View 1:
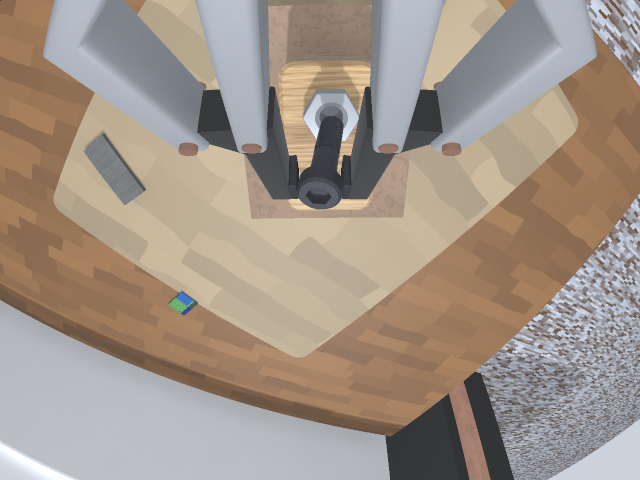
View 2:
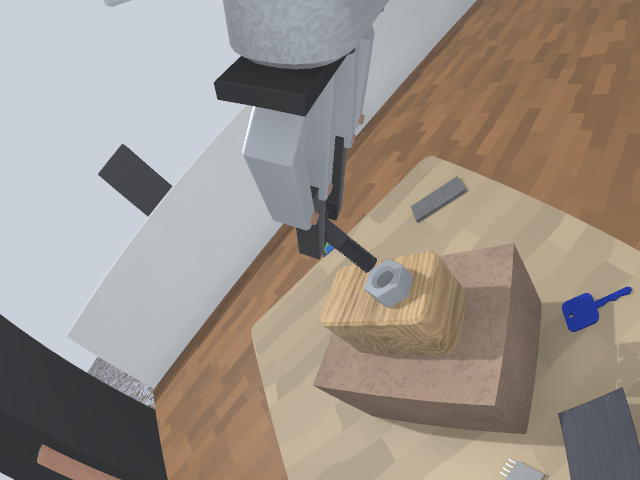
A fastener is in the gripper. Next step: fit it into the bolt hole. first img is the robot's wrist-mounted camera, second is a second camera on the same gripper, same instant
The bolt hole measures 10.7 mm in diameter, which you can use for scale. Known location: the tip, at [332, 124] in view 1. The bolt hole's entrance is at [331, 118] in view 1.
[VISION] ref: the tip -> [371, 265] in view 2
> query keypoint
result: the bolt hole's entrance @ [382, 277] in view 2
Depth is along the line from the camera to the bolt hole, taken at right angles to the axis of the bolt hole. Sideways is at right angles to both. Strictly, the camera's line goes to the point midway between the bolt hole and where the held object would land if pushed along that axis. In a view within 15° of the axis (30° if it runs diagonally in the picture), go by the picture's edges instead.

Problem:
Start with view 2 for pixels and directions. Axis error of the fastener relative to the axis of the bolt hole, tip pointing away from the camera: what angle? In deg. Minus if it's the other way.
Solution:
-19.6
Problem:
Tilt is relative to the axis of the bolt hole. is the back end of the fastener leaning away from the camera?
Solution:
yes
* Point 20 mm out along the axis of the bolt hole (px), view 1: [332, 130]
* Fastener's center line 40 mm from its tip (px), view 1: [319, 191]
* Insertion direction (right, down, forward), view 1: [0.00, -0.56, 0.83]
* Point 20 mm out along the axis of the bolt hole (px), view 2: [361, 256]
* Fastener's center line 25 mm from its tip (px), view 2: [335, 236]
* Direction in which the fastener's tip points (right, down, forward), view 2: [0.78, 0.61, 0.16]
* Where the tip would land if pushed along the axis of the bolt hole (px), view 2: [382, 277]
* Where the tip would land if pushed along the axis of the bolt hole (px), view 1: [331, 118]
